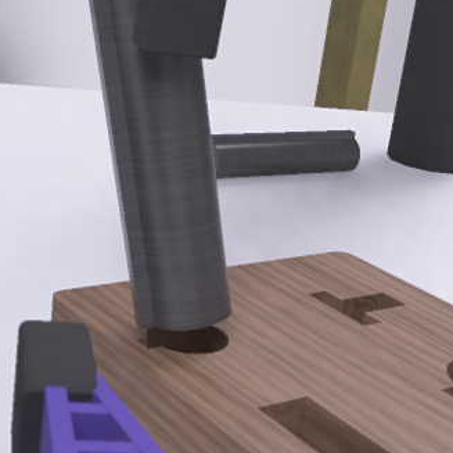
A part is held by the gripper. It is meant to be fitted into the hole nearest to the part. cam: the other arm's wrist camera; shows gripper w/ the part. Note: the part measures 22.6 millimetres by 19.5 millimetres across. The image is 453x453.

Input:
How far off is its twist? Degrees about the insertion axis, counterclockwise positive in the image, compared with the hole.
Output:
-19

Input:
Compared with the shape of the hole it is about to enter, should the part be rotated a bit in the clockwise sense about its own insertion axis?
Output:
No

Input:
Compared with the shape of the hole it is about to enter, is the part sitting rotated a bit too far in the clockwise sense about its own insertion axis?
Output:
Yes

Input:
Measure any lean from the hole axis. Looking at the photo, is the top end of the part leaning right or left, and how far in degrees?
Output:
Left, 14°

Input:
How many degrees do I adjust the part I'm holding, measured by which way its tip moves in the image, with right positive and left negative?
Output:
-14°

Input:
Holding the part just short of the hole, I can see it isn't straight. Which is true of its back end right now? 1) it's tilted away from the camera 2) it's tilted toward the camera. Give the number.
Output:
1

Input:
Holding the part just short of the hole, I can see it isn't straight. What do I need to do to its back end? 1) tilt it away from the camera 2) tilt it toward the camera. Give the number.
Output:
2

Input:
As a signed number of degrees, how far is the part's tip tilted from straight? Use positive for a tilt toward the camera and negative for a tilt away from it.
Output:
+3°
